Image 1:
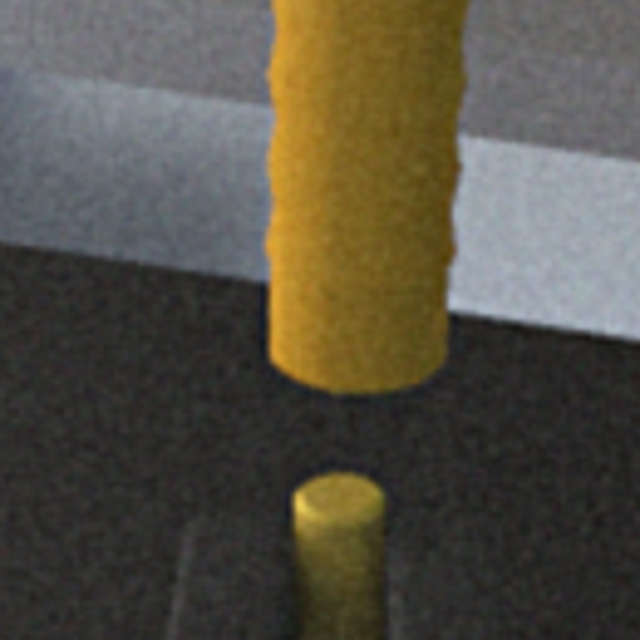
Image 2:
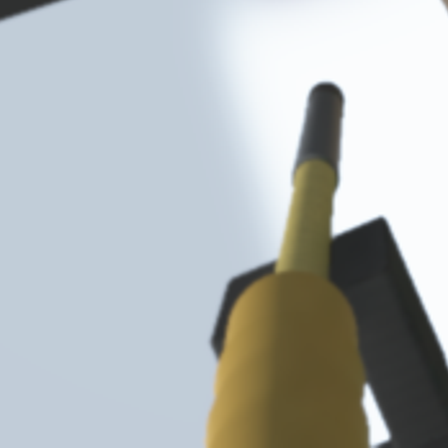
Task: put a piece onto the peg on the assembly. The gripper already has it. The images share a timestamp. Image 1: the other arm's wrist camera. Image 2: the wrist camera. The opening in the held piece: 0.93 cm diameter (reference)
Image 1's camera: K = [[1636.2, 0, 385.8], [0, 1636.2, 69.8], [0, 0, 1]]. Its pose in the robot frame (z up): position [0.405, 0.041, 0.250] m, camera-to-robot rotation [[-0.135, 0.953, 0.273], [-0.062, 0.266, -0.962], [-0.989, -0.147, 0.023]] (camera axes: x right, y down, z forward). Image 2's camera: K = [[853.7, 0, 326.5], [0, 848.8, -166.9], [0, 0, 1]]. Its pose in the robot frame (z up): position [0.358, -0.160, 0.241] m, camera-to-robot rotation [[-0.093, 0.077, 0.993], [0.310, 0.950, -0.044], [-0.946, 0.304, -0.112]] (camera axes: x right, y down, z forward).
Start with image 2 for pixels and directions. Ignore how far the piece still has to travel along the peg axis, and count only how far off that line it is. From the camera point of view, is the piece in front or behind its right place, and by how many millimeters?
In front, 4.1 mm
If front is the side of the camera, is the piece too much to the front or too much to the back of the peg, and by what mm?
Too much to the front, 4.1 mm.
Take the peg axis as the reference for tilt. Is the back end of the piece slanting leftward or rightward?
It slants rightward.
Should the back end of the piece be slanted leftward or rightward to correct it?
It should be slanted leftward.
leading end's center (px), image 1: [357, 350]
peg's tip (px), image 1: [339, 494]
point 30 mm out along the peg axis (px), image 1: [337, 199]
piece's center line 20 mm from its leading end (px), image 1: [365, 156]
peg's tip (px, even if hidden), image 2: [297, 312]
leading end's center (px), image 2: [292, 333]
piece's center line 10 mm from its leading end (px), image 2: [290, 382]
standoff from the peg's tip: 13.3 mm
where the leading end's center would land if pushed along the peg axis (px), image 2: [299, 283]
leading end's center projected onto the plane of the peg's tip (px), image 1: [358, 474]
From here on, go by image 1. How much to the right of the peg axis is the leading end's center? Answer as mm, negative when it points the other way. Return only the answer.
1.8
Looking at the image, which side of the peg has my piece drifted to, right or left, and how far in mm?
Right, 1.8 mm
